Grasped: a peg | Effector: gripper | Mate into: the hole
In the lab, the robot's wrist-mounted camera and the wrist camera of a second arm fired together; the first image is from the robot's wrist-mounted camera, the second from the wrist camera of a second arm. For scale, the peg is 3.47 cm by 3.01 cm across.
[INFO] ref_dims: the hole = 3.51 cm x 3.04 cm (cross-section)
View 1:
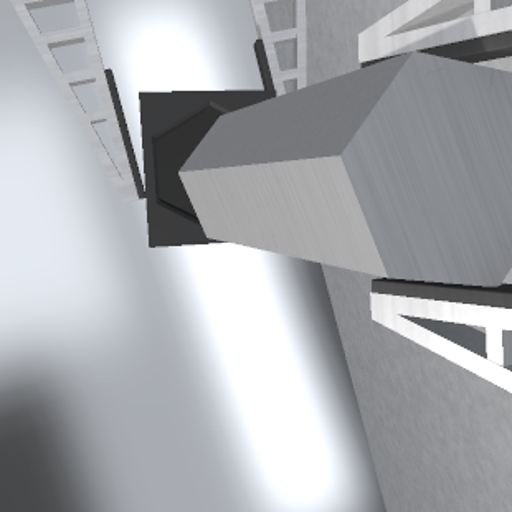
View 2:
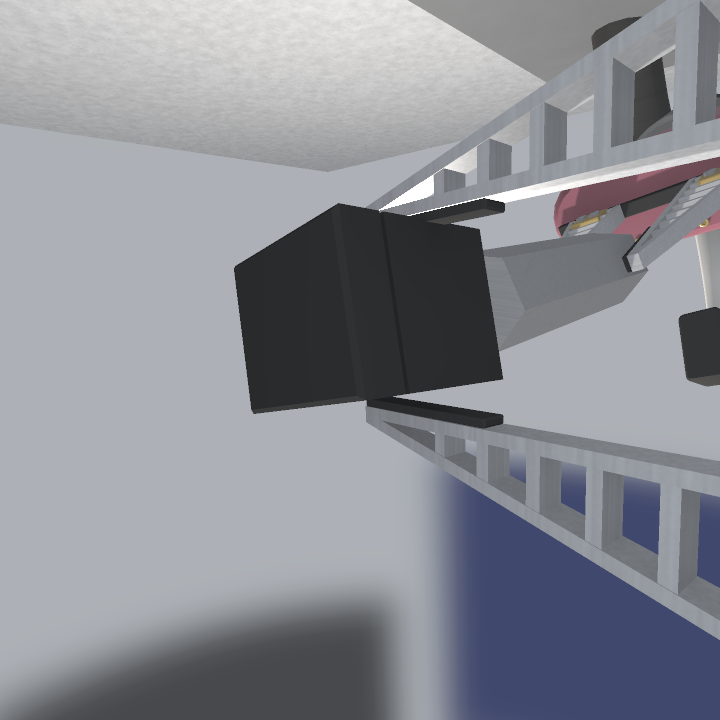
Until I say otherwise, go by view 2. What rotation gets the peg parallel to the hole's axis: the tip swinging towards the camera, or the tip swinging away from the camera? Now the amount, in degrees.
1 deg away
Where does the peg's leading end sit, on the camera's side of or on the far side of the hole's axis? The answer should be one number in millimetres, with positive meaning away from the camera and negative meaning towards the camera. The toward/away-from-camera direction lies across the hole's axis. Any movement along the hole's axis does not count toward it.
5.1
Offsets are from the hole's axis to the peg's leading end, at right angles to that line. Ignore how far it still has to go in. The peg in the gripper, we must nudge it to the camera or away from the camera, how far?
To the camera, 5.1 mm.
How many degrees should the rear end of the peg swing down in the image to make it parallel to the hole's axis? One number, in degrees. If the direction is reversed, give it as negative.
10
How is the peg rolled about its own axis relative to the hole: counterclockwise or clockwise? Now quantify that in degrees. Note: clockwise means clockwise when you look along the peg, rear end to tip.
20 deg counterclockwise
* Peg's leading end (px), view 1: (247, 181)
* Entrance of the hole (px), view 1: (213, 167)
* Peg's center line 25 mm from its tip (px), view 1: (278, 180)
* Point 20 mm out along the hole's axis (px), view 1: (218, 167)
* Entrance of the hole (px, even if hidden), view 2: (426, 320)
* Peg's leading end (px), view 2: (475, 303)
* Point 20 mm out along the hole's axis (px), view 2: (470, 320)
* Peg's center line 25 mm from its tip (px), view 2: (516, 292)
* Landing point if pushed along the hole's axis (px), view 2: (413, 301)
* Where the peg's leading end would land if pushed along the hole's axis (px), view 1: (236, 180)
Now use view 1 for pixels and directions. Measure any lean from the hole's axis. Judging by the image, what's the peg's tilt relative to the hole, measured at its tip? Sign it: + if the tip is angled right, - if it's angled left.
-10°
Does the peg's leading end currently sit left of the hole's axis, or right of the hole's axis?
Right
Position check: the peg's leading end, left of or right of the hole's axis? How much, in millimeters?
6.4 mm right
